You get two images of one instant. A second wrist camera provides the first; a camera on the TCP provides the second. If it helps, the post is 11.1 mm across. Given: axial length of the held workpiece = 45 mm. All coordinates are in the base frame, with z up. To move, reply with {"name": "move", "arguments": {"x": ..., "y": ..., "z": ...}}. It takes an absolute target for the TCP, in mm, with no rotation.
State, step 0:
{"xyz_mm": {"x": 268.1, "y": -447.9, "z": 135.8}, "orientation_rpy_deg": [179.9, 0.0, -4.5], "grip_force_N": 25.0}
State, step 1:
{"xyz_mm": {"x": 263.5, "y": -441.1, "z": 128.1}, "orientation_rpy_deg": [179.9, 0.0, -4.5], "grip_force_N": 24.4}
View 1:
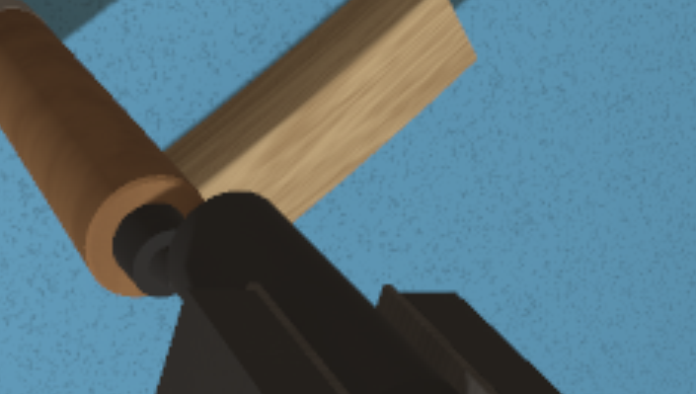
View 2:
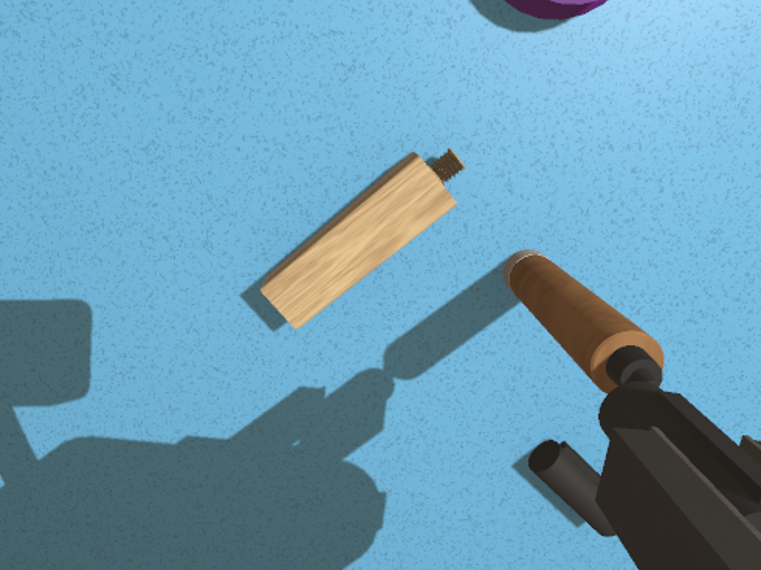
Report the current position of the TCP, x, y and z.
{"x": 263.5, "y": -441.1, "z": 128.1}
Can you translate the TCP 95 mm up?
{"name": "move", "arguments": {"x": 263.5, "y": -441.1, "z": 223.1}}
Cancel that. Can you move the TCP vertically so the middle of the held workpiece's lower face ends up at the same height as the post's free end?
{"name": "move", "arguments": {"x": 263.5, "y": -441.1, "z": 125.9}}
